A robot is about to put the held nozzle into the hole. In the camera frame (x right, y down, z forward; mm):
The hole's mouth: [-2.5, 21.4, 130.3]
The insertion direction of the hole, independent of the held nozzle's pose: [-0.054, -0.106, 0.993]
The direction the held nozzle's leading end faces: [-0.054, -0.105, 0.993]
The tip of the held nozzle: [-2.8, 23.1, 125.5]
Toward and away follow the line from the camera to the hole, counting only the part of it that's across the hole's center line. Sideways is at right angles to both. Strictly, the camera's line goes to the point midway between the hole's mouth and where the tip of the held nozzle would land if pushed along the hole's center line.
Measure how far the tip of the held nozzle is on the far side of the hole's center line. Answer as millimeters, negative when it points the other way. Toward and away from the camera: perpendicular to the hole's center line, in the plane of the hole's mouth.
1.2
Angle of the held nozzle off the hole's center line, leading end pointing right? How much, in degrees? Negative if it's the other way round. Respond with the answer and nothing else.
0.0
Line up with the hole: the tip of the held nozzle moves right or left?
right
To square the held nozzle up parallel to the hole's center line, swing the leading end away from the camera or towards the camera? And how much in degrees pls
0.0 deg
